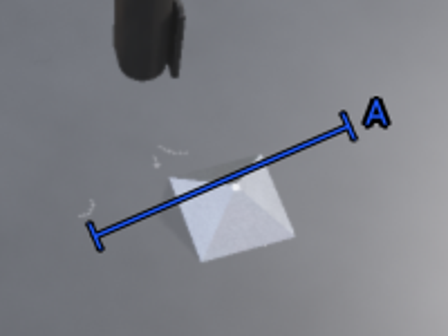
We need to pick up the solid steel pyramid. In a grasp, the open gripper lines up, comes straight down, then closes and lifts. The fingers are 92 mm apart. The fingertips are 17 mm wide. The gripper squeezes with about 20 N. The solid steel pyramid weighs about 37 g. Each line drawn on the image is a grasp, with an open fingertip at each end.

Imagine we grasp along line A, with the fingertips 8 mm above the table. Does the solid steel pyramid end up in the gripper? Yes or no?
No
